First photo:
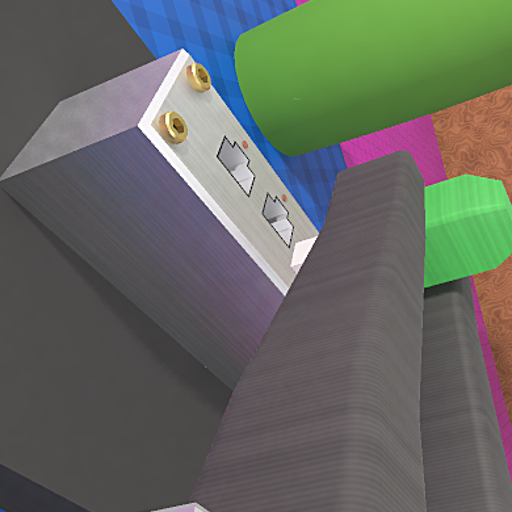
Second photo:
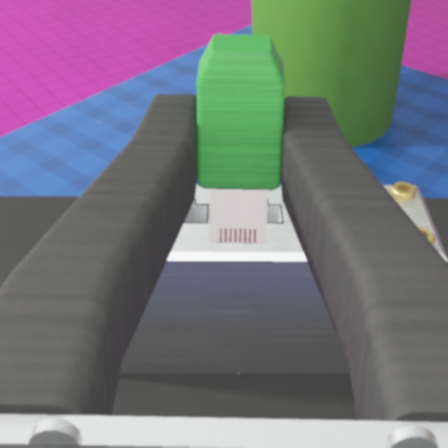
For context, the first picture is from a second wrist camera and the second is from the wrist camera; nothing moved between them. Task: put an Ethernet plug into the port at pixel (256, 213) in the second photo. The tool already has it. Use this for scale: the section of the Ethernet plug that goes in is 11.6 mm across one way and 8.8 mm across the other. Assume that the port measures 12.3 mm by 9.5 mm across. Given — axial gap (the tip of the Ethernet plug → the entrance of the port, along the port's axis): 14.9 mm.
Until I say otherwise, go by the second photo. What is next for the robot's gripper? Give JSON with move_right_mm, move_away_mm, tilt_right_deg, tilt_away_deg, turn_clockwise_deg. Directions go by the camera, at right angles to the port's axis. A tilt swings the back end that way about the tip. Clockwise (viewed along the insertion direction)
{"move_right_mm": 4.2, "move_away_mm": 27.5, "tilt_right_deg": 0, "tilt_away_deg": 0, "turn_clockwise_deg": -1}
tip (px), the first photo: (306, 273)
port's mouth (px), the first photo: (278, 220)
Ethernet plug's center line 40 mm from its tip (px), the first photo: (491, 218)
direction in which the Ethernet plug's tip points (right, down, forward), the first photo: [-0.92, 0.29, 0.26]
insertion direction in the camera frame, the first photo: [-0.92, 0.29, 0.26]
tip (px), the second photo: (237, 234)
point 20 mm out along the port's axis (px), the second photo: (258, 145)
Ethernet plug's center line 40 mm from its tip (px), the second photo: (241, 62)
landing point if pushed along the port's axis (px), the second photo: (236, 289)
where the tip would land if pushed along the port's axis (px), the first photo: (245, 291)
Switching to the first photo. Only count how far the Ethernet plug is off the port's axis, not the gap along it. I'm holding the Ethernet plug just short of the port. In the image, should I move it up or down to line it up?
up
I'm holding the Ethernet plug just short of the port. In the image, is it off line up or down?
down
